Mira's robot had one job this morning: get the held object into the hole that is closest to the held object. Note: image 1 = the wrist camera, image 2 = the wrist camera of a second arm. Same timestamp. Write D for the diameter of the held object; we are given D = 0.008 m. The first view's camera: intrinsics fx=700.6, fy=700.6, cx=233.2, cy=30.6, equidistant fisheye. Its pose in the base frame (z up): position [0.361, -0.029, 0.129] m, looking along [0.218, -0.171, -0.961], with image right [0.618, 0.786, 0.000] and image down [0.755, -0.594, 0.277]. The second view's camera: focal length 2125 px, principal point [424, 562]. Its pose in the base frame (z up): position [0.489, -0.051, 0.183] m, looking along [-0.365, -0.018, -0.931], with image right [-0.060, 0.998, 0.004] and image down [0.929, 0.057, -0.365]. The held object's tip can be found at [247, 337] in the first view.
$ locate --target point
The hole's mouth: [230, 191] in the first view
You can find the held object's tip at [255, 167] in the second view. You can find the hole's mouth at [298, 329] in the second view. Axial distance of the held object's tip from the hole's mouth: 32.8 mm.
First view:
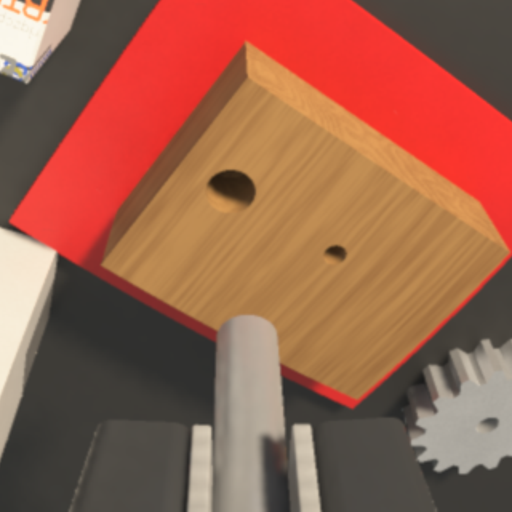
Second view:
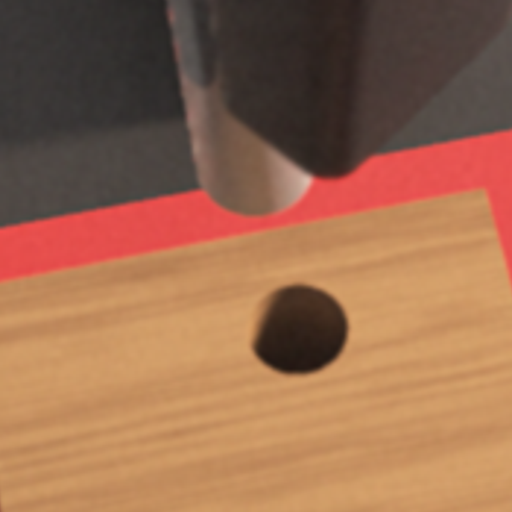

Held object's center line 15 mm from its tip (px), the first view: [248, 419]
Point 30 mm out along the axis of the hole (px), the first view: [229, 300]
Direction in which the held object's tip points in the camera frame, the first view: [0.00, -0.28, 0.96]
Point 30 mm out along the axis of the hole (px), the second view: [276, 130]
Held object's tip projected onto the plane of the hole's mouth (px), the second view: [282, 380]
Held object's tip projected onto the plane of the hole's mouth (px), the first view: [243, 213]

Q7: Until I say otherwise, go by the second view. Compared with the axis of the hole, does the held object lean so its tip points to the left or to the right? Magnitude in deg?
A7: 0.0 degrees

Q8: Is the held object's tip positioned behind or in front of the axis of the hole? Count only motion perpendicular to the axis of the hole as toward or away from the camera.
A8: In front

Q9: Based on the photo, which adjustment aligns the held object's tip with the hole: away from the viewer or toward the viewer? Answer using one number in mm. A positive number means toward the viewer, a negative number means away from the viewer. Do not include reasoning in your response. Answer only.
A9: -4.5

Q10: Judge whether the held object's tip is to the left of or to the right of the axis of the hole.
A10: Left

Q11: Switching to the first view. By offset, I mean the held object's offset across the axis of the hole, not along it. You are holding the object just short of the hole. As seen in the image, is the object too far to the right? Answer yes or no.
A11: Yes

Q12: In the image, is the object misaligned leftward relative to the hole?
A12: No
